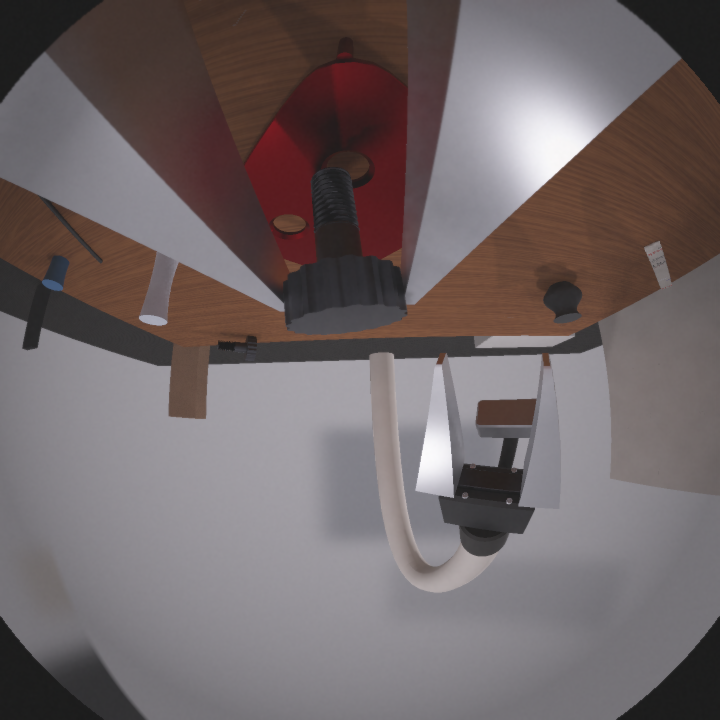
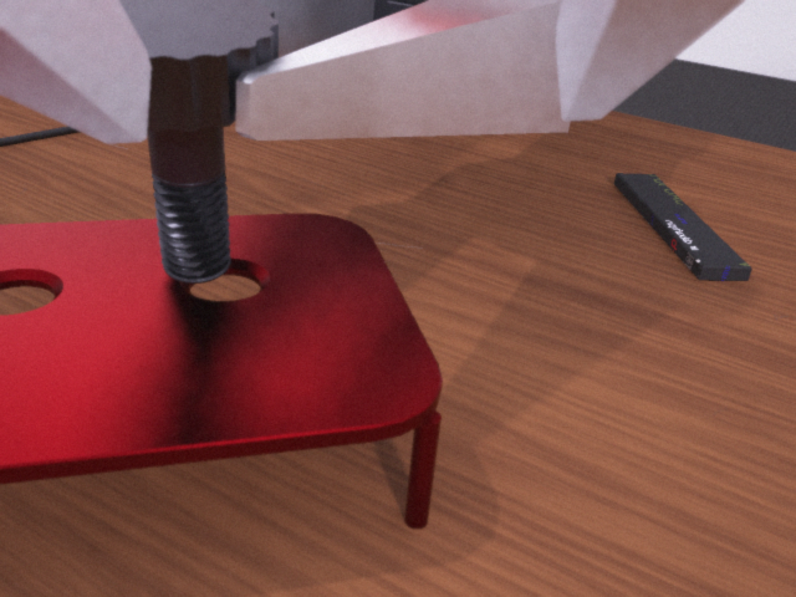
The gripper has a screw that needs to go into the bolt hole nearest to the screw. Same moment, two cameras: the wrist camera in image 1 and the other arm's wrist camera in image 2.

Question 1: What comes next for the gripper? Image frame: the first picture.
Tilt the screw's back end 6 degrees left and 7 degrees to the near side, pivoting on its tip. Shift the screw 6.5 mm right and 2.9 mm to the near side. Then guide it straight in.
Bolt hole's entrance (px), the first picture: (348, 170)
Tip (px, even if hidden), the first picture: (330, 179)
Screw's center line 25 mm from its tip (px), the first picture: (336, 230)
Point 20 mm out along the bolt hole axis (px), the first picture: (347, 205)
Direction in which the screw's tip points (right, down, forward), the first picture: [-0.12, -0.99, 0.07]
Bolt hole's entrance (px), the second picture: (225, 278)
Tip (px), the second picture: (197, 264)
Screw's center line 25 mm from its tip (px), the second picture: (189, 172)
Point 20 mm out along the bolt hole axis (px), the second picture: (222, 199)
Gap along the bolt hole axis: 2.2 mm
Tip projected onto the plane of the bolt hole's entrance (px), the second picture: (197, 272)
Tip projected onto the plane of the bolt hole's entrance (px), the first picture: (331, 175)
